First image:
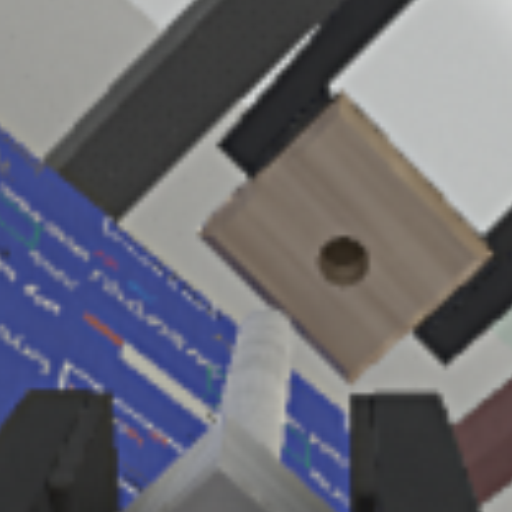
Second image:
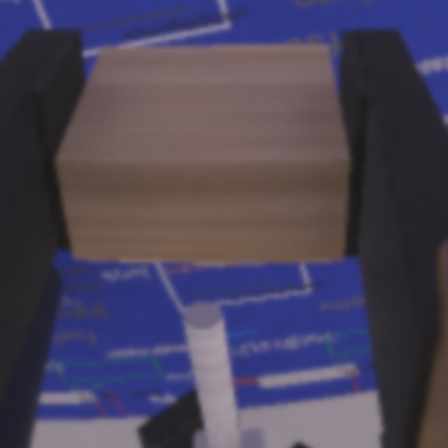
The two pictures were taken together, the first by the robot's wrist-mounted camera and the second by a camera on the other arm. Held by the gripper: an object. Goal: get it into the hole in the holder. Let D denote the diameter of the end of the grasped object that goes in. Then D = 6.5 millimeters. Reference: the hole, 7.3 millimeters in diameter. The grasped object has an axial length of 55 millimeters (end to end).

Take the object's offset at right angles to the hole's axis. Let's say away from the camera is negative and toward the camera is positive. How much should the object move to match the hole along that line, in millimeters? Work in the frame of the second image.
+7.9 mm
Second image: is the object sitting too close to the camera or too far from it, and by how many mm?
too far from the camera, 7.9 mm
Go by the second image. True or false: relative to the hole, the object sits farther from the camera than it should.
True
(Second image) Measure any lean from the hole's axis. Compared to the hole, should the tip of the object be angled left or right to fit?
Right.
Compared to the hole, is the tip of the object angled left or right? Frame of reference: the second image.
Left.
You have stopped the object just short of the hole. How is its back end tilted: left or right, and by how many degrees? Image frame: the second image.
Right, 3°
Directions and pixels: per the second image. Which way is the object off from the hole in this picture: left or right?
left
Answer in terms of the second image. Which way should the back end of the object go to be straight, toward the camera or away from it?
Toward the camera, by 2°.
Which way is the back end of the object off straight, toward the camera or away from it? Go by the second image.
Away from the camera, by 2°.
